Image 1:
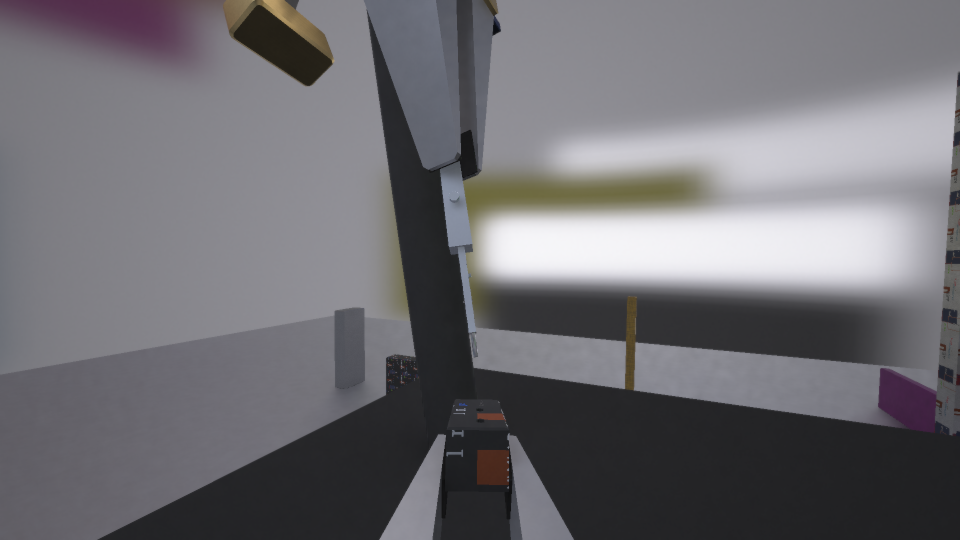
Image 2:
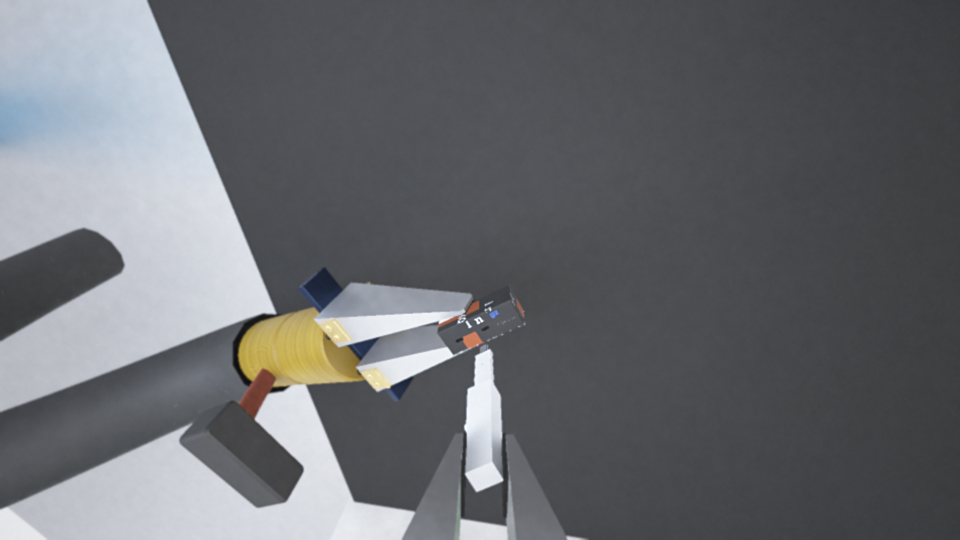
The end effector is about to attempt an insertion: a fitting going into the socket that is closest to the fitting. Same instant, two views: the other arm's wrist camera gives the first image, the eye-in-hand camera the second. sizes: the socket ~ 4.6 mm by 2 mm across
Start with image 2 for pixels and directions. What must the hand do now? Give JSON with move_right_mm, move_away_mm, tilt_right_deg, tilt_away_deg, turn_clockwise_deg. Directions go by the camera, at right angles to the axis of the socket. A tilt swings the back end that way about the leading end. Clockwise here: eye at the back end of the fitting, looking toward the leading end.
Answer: {"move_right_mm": 0.8, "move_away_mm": 1.4, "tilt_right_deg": 0, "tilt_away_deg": 10, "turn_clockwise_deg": -1}
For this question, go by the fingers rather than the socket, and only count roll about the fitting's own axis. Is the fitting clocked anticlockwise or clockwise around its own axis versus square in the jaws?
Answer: anticlockwise
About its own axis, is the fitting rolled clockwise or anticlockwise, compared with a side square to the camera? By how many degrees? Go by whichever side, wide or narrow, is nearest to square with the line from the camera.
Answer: Hard to tell from this view: probably between 23° anticlockwise and 59° anticlockwise. I'd look again from closer, or from another side.
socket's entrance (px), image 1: [479, 409]
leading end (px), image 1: [475, 357]
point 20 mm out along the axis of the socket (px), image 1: [480, 347]
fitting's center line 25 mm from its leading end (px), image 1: [466, 284]
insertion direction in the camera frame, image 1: [-0.02, 0.99, -0.14]
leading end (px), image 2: [484, 346]
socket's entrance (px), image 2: [485, 328]
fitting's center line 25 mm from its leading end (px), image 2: [484, 374]
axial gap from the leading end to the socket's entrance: 17 mm
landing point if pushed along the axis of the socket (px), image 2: [484, 326]
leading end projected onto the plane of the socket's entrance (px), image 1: [474, 409]
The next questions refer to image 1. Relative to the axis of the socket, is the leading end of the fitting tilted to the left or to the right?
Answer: right
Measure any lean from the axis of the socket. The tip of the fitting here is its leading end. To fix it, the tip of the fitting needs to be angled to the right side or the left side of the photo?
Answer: It needs to be angled to the left side.
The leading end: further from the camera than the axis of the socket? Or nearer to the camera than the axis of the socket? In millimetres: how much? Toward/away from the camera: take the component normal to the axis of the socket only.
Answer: 0 mm
